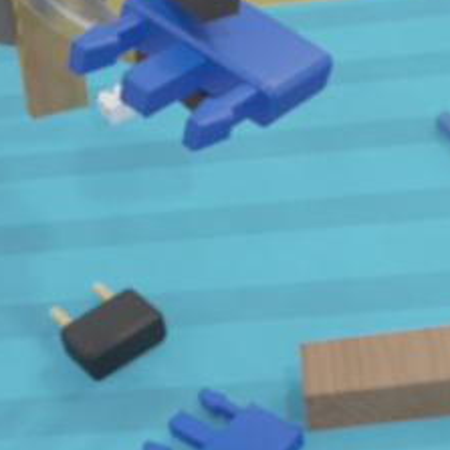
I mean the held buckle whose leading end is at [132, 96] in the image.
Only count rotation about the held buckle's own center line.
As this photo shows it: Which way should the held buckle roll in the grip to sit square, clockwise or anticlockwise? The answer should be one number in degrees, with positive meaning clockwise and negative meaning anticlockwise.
-17
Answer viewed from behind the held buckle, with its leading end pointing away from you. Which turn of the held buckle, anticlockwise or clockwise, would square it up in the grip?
clockwise
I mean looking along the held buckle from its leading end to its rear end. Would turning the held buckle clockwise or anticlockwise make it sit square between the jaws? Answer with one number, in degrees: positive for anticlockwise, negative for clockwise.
17
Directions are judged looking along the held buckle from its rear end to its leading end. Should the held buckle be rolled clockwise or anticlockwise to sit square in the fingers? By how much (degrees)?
17° clockwise
